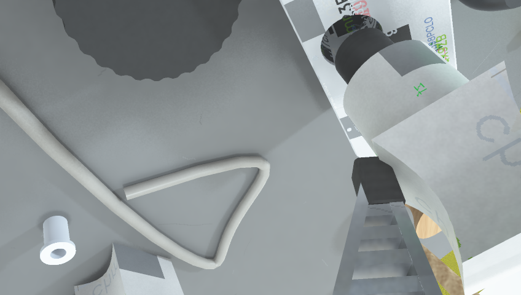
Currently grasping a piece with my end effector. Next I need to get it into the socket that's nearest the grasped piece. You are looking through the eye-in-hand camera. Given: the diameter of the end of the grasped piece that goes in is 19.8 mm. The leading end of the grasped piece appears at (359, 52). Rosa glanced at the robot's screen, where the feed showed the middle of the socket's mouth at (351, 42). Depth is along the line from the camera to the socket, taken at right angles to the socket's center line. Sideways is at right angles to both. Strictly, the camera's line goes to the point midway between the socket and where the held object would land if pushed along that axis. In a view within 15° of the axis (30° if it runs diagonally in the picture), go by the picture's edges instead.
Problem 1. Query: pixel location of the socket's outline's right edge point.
(382, 30)
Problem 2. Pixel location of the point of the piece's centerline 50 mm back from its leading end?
(451, 154)
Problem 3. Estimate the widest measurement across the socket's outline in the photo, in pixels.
65 px
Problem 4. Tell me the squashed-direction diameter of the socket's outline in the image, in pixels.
49 px
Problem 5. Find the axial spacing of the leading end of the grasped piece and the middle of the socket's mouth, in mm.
3 mm
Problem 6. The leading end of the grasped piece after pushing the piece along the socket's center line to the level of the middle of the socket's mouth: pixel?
(357, 47)
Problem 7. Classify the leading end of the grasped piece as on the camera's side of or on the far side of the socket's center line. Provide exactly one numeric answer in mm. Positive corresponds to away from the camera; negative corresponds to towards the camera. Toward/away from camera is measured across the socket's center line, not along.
3
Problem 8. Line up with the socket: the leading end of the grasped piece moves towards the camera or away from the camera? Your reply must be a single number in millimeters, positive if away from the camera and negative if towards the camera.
-3
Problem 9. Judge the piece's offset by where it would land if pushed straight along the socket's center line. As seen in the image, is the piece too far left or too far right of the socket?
Too far right
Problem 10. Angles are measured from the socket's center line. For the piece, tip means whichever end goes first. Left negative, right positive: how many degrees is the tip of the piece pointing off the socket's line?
-16°
